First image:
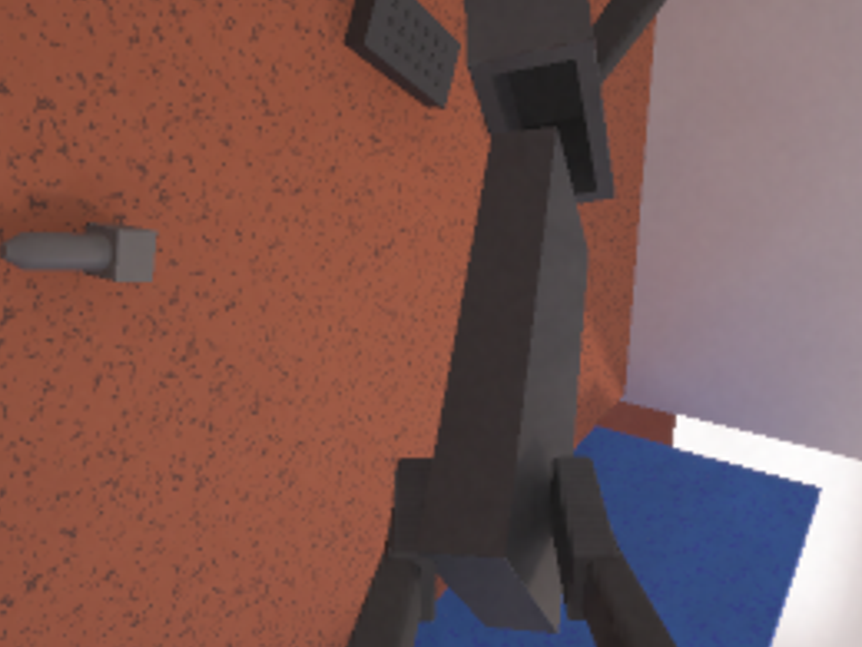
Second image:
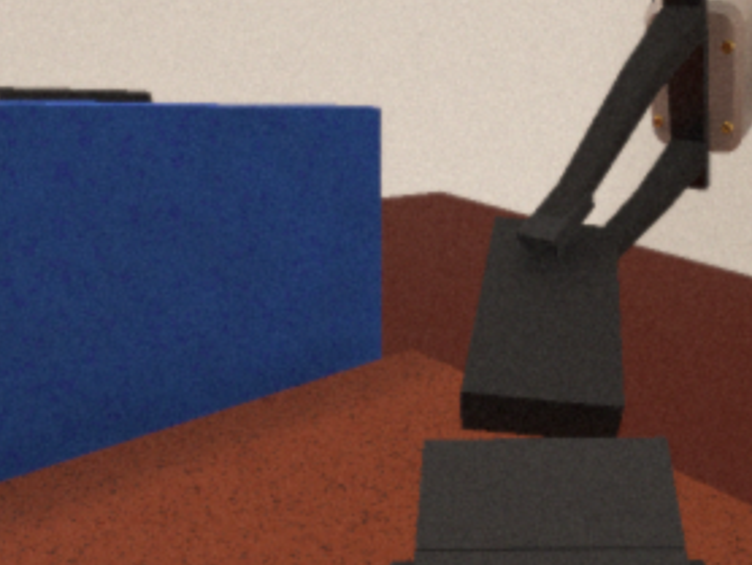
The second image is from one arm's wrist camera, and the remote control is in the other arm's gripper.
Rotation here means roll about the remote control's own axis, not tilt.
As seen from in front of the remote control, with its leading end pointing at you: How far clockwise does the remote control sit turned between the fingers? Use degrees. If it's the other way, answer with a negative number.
17
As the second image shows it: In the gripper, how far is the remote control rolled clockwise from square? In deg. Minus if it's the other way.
17
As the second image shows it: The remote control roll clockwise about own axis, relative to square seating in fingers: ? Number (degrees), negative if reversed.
17
